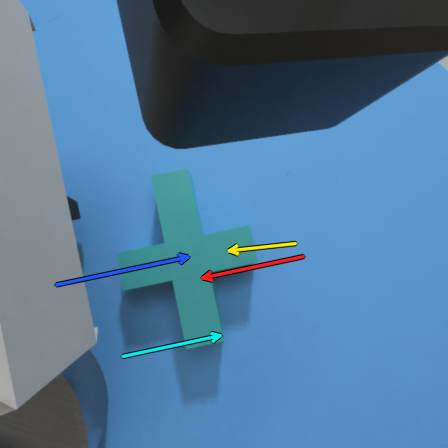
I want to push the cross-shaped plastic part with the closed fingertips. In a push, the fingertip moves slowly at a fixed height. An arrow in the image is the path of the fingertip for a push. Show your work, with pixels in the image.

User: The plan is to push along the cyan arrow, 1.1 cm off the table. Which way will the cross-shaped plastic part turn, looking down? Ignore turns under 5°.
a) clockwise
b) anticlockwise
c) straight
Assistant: Center of mass: (189, 256)
Path: (123, 356) to (220, 335)
Looking along the push, its line passes 4.6 cm right of the center of mass.
Pushing on the right turns it counterclockwise.
Answer: b
